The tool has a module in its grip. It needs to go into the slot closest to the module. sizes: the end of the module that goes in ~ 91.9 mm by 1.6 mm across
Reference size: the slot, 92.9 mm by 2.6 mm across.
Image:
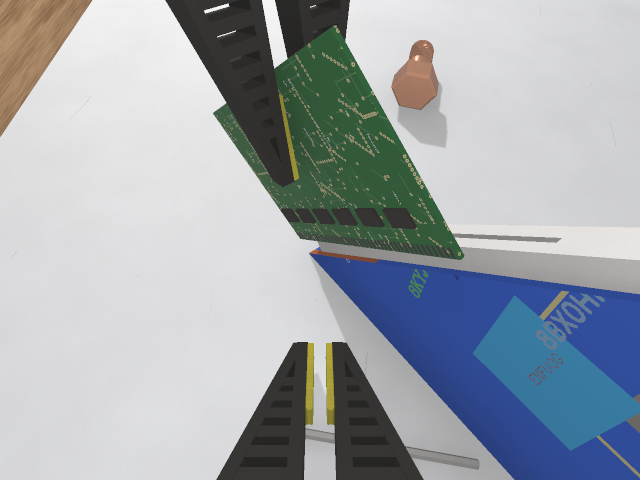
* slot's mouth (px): [430, 234]
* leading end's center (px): [361, 245]
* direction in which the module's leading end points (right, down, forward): [0.53, 0.78, 0.33]
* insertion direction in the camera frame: [0.38, 0.89, 0.25]
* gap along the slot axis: 6.1 mm
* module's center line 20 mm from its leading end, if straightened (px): [338, 190]
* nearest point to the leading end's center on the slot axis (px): [424, 217]
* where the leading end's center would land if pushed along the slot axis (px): [367, 262]
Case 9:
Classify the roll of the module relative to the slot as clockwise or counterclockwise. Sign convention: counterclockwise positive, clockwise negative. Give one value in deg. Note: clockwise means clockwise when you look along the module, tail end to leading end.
-1.3
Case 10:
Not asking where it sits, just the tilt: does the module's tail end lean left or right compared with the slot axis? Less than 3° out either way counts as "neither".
left
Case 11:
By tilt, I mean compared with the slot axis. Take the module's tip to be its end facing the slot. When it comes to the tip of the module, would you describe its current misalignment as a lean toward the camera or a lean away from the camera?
Away
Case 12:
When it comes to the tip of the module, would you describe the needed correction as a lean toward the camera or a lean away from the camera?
Toward
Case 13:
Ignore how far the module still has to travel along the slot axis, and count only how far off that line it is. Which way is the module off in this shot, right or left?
It's off to the left.
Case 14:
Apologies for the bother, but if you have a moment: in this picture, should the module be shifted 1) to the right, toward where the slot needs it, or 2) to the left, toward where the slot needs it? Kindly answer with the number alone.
1
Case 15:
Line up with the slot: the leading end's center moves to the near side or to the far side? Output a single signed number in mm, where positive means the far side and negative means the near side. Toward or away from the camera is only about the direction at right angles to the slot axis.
4.2
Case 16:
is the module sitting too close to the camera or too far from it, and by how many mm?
too close to the camera, 4.2 mm
